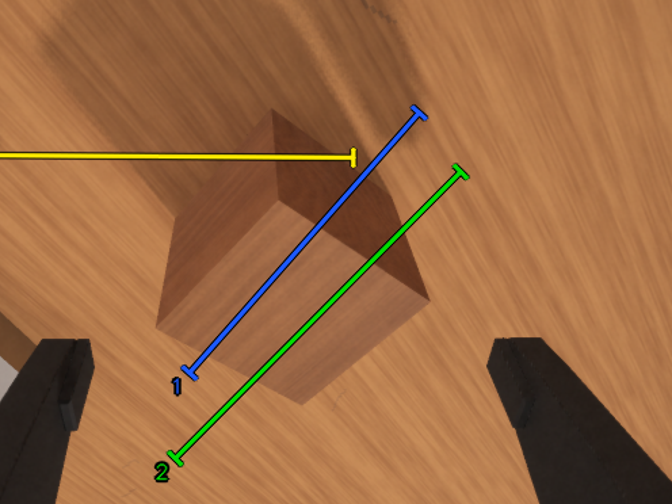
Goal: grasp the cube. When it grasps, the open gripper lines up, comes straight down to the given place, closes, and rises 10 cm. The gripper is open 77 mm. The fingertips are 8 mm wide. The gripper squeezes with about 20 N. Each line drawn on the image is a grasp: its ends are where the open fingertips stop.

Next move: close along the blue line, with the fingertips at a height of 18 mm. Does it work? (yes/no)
yes
